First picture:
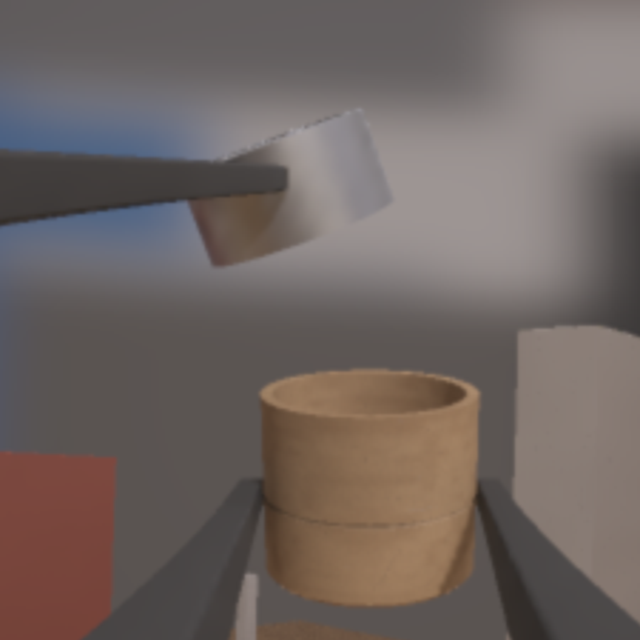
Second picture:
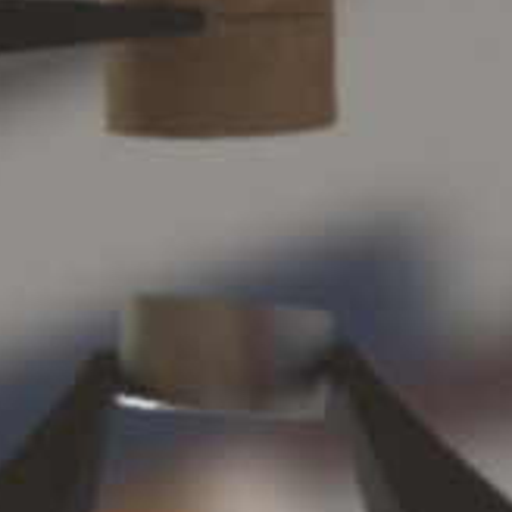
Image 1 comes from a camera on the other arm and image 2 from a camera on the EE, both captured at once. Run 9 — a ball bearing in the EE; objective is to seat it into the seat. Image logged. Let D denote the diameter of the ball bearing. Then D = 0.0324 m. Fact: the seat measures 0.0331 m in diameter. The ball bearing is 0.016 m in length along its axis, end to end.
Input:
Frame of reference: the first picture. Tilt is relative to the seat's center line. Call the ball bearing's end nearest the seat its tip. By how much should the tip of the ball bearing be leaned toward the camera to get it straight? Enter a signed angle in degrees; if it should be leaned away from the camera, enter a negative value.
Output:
4°
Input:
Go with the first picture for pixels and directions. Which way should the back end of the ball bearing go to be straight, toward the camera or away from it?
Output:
Away from the camera, by 4°.
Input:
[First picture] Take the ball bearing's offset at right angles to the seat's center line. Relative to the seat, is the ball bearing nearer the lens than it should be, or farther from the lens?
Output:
Farther
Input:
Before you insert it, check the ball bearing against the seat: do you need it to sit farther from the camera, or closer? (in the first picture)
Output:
Closer
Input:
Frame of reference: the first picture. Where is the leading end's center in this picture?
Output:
(302, 230)
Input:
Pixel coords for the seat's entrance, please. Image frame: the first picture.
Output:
(369, 391)
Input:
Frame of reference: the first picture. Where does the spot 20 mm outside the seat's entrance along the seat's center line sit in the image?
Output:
(369, 273)
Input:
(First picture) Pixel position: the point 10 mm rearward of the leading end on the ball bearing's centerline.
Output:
(281, 174)
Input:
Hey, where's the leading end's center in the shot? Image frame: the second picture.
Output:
(228, 305)
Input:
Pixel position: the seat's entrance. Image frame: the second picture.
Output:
(221, 124)
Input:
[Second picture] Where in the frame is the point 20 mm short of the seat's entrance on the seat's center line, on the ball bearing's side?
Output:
(225, 245)
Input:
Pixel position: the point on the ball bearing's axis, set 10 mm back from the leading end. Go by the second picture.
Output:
(223, 368)
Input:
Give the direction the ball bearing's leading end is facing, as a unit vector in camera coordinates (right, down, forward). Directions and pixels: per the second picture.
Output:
[0.09, -0.99, 0.11]
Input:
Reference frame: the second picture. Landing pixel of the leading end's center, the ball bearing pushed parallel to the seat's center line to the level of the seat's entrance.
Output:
(223, 132)
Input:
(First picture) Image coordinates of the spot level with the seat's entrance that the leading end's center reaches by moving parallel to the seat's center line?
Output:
(304, 389)
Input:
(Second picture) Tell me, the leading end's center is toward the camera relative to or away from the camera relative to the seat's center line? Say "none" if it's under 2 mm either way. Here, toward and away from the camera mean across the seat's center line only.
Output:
toward
